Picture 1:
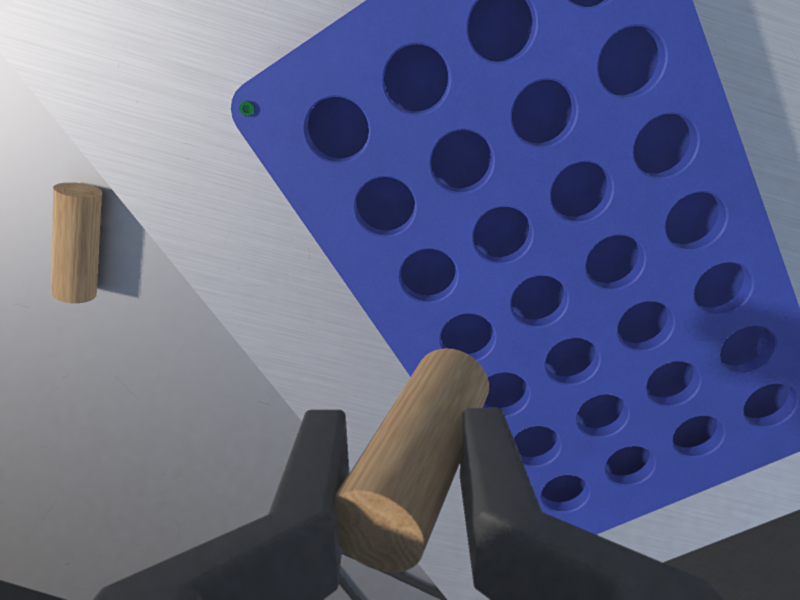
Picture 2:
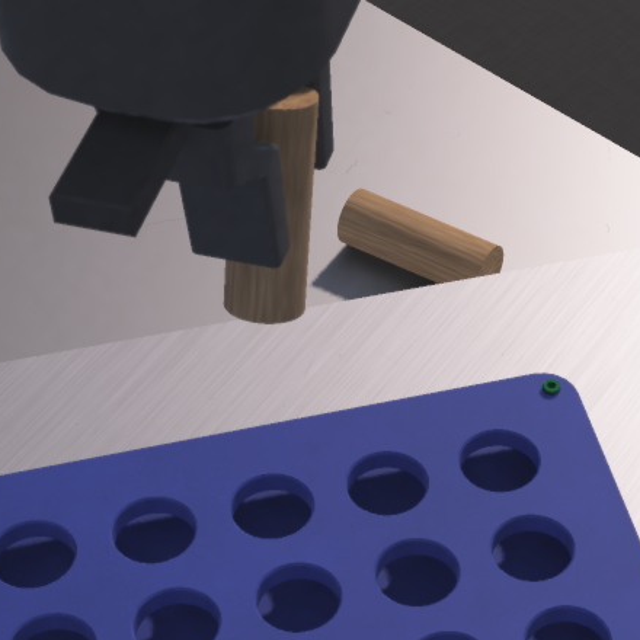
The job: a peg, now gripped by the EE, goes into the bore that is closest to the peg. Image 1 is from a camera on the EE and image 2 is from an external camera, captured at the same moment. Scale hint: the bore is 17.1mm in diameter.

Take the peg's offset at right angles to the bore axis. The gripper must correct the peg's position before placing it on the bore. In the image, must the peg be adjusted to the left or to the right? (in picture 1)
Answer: To the left

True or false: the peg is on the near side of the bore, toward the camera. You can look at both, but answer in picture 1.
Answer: True

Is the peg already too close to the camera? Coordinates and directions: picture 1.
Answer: Yes

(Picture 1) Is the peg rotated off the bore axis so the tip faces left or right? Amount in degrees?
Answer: 20.1° right

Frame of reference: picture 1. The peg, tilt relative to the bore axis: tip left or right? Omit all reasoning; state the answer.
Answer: Right

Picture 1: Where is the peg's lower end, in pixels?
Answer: x=452, y=381

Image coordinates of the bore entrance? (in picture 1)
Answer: x=428, y=276

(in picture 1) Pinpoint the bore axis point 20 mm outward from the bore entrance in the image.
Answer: x=432, y=305

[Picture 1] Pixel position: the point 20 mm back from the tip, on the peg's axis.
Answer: x=421, y=441

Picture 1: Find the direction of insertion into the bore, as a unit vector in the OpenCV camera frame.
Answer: [0.00, -0.42, 0.91]

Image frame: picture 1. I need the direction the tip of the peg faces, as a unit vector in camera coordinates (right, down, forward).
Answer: [0.34, -0.41, 0.85]

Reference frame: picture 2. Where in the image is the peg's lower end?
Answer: x=264, y=306

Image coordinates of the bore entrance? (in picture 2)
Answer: x=271, y=506

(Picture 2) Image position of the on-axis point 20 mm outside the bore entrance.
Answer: x=266, y=443

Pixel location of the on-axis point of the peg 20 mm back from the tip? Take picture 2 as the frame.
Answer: x=269, y=206

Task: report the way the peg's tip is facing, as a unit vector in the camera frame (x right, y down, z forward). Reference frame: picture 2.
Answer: [-0.12, 0.85, 0.51]

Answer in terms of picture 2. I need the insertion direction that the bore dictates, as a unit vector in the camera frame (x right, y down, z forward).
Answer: [-0.06, 0.63, 0.77]

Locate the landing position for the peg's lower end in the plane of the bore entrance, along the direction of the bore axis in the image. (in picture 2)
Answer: x=281, y=516

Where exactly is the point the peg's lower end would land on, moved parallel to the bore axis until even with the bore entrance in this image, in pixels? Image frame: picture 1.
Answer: x=435, y=267
